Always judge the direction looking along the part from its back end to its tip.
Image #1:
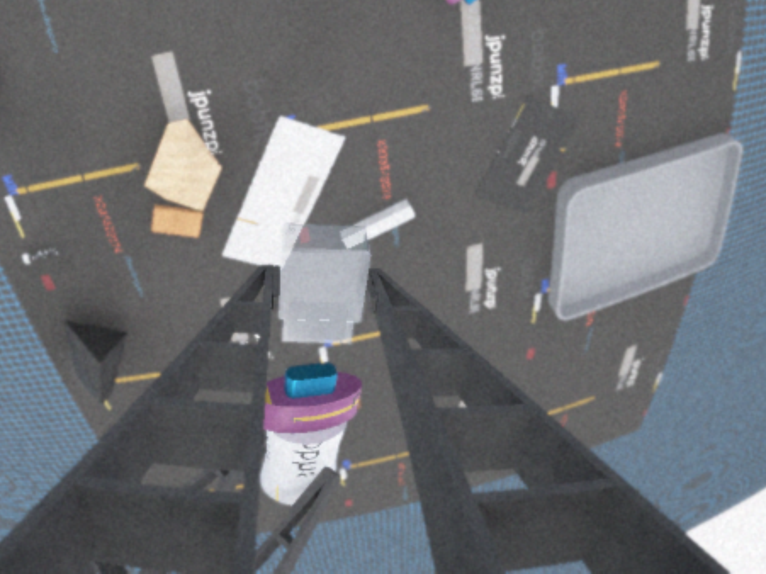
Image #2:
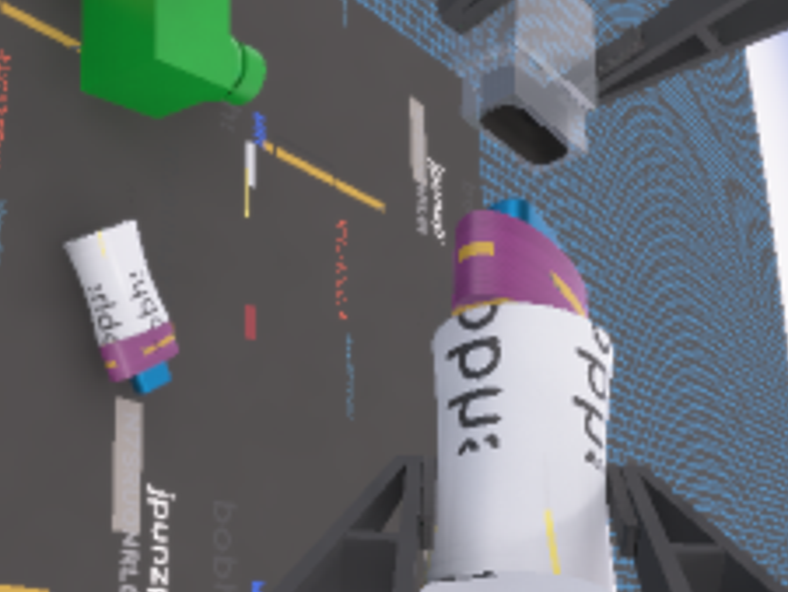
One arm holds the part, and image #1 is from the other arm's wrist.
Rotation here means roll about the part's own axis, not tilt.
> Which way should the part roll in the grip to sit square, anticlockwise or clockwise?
Clockwise
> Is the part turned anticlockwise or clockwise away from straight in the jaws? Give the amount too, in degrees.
28.0 degrees anticlockwise
